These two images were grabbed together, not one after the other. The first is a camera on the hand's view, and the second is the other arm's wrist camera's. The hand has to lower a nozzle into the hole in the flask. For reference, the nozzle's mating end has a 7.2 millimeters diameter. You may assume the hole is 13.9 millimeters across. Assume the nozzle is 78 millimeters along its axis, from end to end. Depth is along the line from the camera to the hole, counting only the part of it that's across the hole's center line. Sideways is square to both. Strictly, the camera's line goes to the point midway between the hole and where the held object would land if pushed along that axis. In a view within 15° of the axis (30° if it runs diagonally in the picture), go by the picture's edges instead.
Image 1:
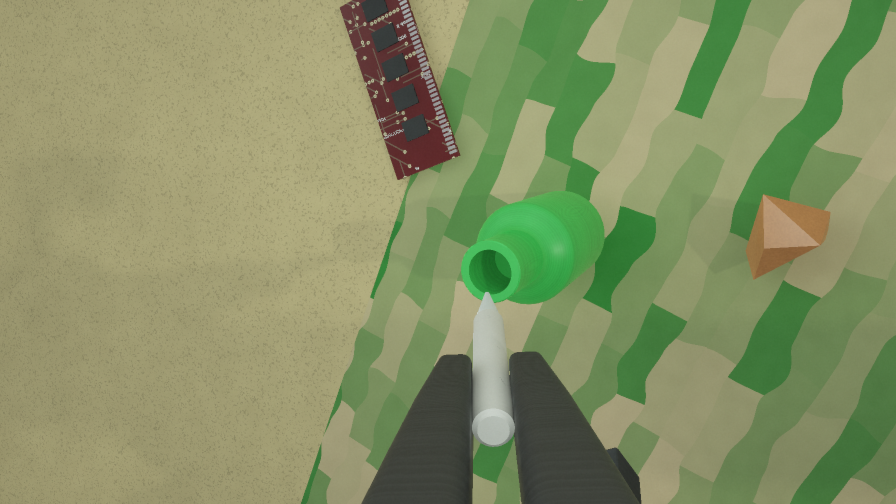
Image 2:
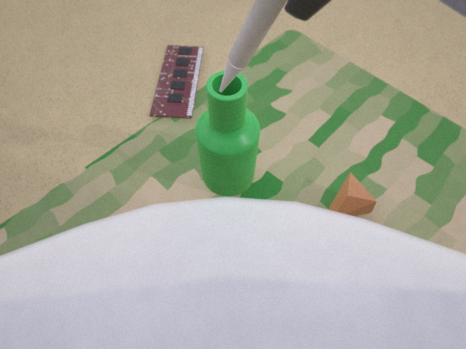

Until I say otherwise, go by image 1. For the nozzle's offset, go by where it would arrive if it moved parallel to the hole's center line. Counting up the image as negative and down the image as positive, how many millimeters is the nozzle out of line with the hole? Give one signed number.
+5 mm
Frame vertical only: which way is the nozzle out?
Toward the bottom
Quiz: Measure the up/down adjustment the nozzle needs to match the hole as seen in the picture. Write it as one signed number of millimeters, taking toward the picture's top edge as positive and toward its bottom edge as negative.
+5 mm
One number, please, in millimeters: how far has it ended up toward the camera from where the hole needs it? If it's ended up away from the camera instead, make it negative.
-4 mm
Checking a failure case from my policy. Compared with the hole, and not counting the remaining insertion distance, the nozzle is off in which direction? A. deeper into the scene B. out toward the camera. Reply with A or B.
A
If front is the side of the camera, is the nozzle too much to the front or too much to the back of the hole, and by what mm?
Too much to the back, 4 mm.
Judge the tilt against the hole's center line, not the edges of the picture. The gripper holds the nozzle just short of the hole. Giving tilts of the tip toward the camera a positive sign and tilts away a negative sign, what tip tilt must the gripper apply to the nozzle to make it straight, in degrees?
+16°
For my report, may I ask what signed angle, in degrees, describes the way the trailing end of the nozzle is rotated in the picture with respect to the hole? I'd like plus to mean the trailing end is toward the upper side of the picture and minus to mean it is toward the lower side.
-16°
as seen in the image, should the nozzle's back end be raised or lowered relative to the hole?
it should be raised.
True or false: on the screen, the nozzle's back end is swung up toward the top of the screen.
False
